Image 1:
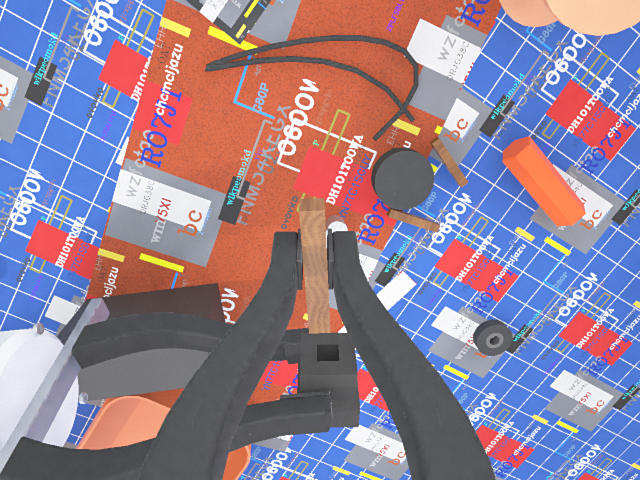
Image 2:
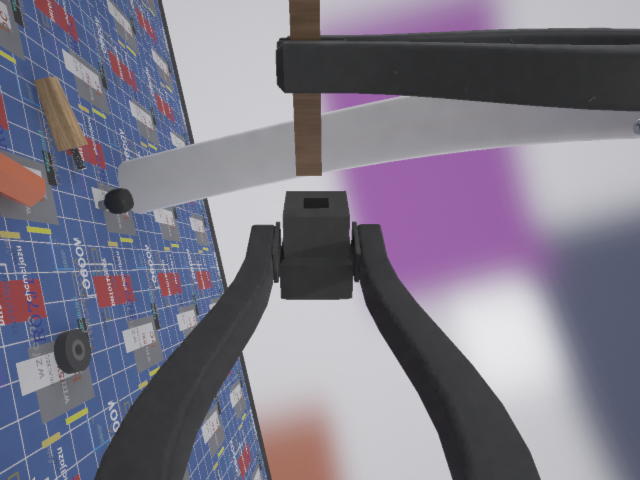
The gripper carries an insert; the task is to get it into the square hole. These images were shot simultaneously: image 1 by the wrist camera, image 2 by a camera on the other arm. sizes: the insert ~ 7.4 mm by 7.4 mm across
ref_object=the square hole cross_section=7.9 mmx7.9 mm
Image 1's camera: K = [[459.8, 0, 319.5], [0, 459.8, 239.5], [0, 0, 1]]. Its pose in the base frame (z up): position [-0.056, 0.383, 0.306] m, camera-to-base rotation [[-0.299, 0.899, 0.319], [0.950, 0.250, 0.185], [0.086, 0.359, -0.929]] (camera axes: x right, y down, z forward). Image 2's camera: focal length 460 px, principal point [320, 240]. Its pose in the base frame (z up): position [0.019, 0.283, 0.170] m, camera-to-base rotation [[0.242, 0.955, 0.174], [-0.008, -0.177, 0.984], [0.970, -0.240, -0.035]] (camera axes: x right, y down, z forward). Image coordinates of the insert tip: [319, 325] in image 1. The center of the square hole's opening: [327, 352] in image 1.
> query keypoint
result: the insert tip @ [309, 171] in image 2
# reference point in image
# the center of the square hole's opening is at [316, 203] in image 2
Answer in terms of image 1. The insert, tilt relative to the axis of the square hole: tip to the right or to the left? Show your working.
Tip at [319, 325]
30 mm back along its center line: [315, 256]
If it were straight, that would be at [319, 256]
The difference has a component of 4.4 px to the left
At about 3.17 px/mm, that's 4.4 / 3.17 = 1.4 mm
Its back end leans asin(1.4 / 30) = 3° that way, so its tip points to the right
Answer: right
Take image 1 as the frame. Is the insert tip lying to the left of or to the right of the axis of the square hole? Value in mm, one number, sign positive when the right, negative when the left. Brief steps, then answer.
Tip at [319, 325], square hole at [327, 352]
Gap along the axis ≈ 11.6 mm
Pushed straight in, it lands at [319, 348]
Its miss has a component of 8.2 px to the left
Scale that way ≈ 2.75 px/mm
Offset = 8.2 / 2.75 = 3.0 mm
Answer: -3.0
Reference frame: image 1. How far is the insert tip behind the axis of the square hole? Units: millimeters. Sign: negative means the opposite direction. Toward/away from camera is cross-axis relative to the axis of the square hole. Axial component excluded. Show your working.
Image 1: tip at [319, 325], square hole at [327, 352]
Image 2: tip at [309, 171], square hole at [316, 203]
Let g be the gap along the axis, d the offset away from image 1's camera, and s the offset to the right in image 1
s ≈ -3.0 mm
In image 1 it looks 9.2 mm out along the axis: 0.67 g + 0.74 d + 0.01 s = 9.2
In image 2 it looks 9.4 mm out along the axis: 0.92 g + 0.01 d + 0.4 s = 9.4
Solving: g = 11.5 mm, d = 2.1 mm
Answer: 2.1
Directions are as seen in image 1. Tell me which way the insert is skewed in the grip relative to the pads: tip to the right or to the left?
right
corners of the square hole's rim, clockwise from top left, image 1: [316, 344], [338, 344], [339, 361], [317, 361]
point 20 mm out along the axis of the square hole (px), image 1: [328, 311]
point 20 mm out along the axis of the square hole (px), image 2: [315, 140]
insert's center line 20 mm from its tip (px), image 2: [307, 102]
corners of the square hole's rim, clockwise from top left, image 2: [303, 198], [328, 197], [329, 208], [303, 208]
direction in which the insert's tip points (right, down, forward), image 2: [0.01, 0.86, 0.52]
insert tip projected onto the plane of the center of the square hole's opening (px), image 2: [309, 206]
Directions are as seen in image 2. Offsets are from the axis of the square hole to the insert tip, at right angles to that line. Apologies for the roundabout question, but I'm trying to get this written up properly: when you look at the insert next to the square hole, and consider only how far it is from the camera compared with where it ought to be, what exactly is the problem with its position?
It's too close to the camera
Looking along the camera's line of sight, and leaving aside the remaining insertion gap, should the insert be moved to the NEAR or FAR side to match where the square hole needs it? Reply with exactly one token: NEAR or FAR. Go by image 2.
FAR
